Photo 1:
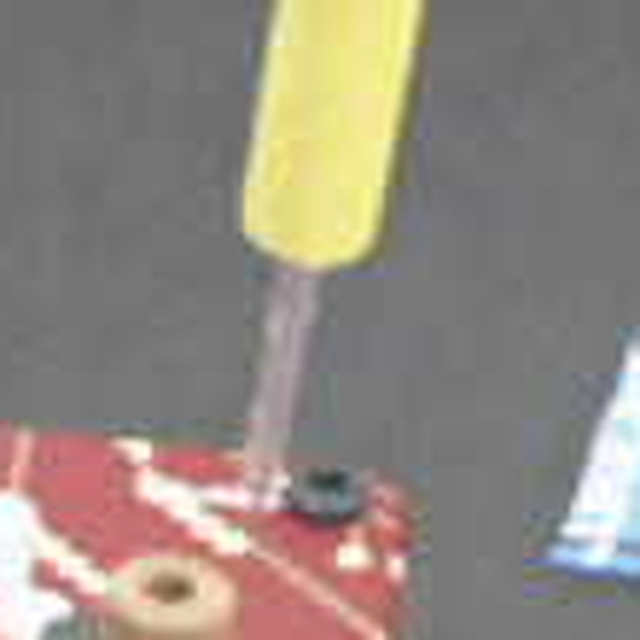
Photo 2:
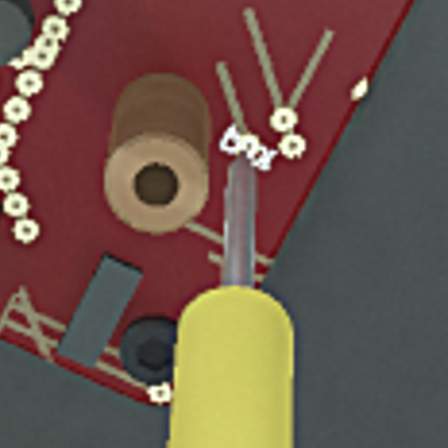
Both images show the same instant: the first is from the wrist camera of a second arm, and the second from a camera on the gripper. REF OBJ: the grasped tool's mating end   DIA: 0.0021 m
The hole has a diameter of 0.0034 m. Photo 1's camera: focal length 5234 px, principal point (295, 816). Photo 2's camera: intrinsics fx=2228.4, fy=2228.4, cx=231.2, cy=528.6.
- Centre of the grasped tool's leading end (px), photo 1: (252, 518)
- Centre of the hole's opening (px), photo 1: (169, 588)
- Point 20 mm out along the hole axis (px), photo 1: (195, 294)
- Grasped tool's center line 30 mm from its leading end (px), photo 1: (324, 134)
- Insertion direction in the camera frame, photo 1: [-0.09, 0.80, 0.59]
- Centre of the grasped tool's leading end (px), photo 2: (243, 150)
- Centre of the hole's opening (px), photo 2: (156, 185)
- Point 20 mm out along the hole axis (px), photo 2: (147, 282)
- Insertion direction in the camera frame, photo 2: [0.00, -0.46, 0.89]
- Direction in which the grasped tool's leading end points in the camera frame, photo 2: [0.03, -0.63, 0.78]
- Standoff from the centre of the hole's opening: 2 mm
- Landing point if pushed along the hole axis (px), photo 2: (243, 143)
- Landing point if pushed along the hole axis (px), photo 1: (249, 543)

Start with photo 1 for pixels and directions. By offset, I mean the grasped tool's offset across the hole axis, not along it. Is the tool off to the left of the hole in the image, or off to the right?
It's off to the right.

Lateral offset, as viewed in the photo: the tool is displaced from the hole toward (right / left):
Right

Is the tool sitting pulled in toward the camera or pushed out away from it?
Pushed out away from the camera, 6 mm.

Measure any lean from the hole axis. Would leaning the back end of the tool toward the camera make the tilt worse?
Yes

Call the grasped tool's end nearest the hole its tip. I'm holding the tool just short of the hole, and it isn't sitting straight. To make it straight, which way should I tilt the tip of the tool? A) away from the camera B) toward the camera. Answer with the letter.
B
